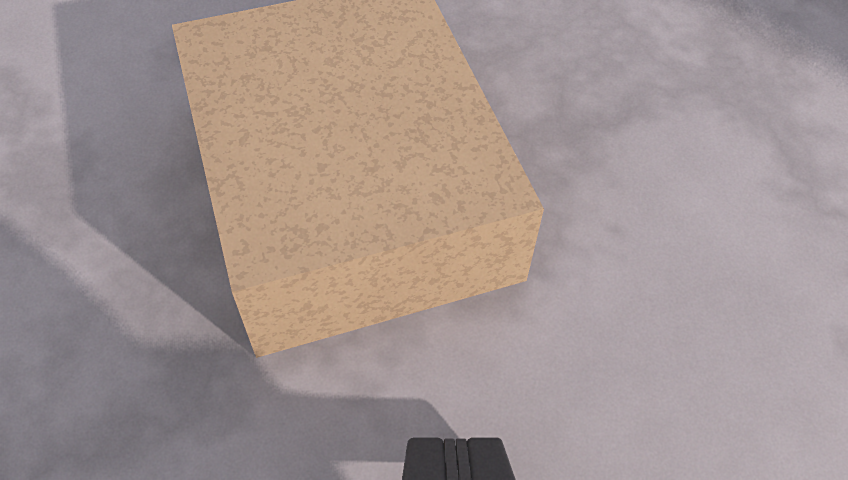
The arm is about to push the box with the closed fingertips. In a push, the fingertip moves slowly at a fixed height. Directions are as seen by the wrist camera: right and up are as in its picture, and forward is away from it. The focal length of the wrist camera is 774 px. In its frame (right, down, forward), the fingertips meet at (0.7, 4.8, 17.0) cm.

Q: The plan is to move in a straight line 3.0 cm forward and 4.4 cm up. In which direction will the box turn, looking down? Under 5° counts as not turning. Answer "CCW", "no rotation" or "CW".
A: CCW

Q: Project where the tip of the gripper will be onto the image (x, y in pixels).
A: (449, 253)

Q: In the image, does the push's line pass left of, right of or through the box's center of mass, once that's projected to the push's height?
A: Right of it
